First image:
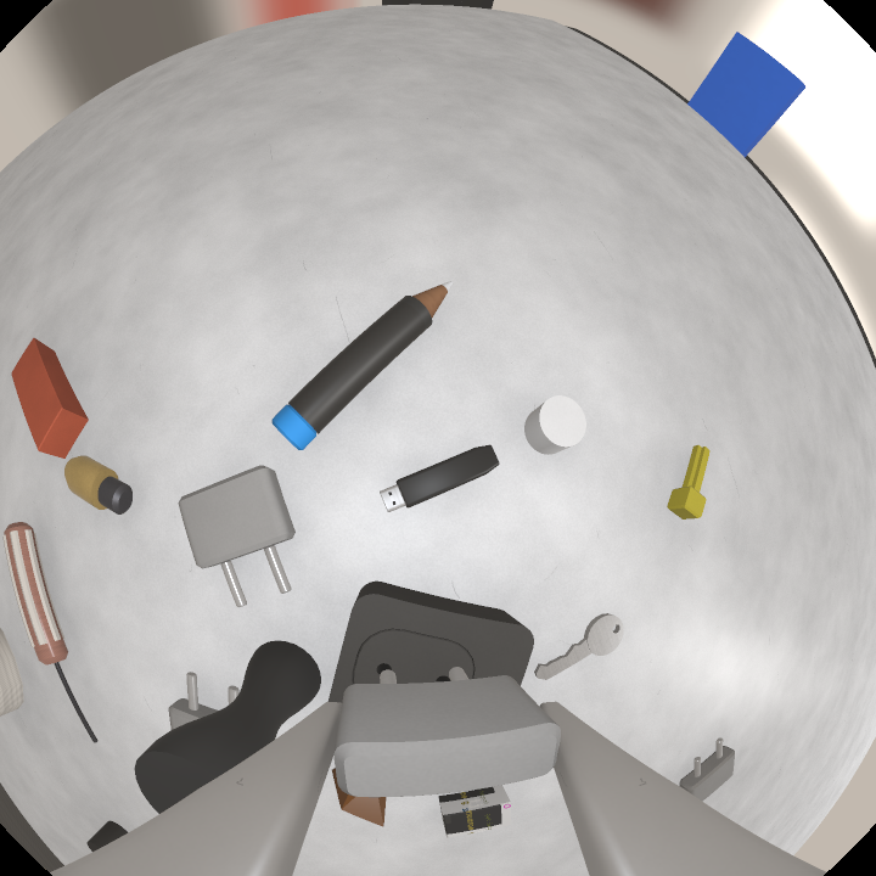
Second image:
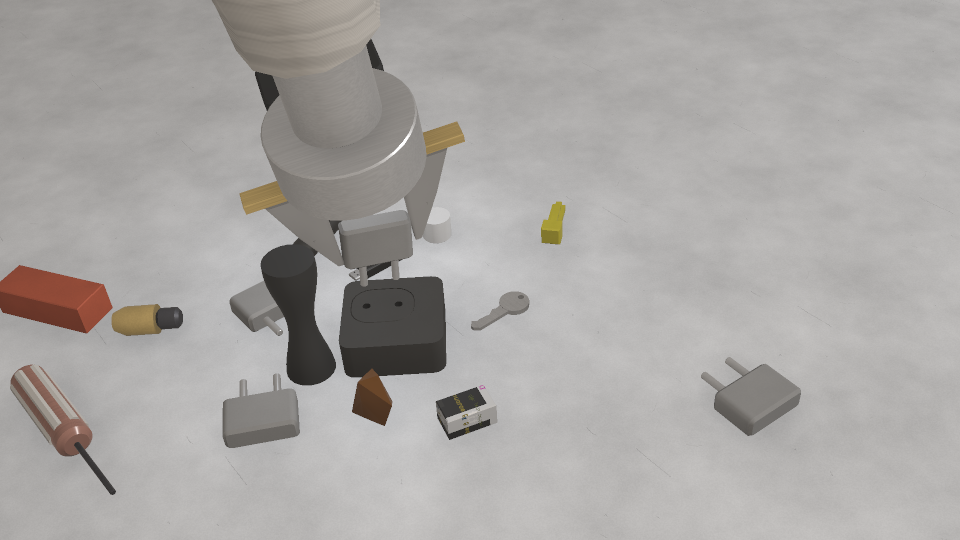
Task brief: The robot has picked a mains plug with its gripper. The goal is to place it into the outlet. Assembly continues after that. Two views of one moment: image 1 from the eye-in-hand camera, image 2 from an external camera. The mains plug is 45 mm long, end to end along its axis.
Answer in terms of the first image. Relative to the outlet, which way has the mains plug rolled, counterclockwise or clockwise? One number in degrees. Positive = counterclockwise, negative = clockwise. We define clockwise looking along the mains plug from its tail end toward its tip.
15
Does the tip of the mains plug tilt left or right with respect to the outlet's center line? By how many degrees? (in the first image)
Left, 2°
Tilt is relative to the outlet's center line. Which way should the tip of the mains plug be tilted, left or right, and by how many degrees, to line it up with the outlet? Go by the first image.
Right, 2 degrees
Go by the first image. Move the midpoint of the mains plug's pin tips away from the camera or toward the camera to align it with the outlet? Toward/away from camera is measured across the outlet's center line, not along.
Away
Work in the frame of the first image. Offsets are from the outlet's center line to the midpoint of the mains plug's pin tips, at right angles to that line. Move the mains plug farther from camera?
Yes
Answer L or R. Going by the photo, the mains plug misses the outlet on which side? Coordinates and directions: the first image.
R
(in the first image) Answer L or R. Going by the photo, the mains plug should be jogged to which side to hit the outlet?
L
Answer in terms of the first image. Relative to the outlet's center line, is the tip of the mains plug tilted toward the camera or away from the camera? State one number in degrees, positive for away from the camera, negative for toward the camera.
-1
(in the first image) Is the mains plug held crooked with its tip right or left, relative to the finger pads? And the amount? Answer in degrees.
Left, 10°
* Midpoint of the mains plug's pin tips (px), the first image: (422, 674)
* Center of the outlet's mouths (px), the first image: (413, 676)
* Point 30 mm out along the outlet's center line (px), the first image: (422, 724)
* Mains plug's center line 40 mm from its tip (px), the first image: (450, 758)
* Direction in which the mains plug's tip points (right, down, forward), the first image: [-0.16, 0.21, 0.96]
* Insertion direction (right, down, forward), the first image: [-0.13, 0.22, 0.97]
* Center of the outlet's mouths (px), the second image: (382, 305)
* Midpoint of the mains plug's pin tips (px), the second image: (380, 281)
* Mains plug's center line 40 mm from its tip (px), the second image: (374, 226)
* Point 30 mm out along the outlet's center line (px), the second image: (376, 265)
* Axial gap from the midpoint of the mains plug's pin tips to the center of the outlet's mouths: 1.3 cm
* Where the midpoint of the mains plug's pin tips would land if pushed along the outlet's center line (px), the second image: (382, 297)
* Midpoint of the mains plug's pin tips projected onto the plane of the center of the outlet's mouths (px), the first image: (418, 658)
